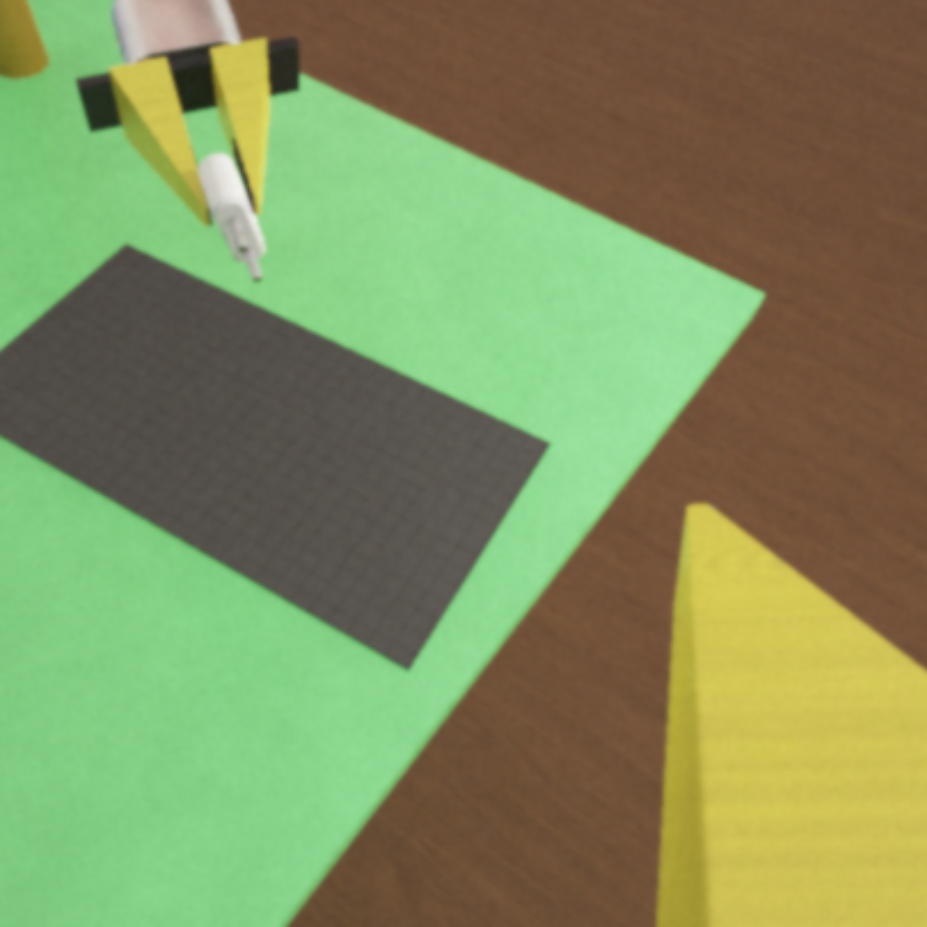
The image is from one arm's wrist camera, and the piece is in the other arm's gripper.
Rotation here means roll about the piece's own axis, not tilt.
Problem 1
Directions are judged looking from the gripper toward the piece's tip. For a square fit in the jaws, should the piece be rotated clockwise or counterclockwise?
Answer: counterclockwise
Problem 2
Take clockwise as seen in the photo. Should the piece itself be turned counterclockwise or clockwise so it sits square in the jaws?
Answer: clockwise
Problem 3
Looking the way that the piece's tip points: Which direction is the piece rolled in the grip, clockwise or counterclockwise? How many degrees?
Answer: clockwise, 13 degrees
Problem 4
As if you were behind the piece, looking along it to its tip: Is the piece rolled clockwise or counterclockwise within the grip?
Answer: clockwise
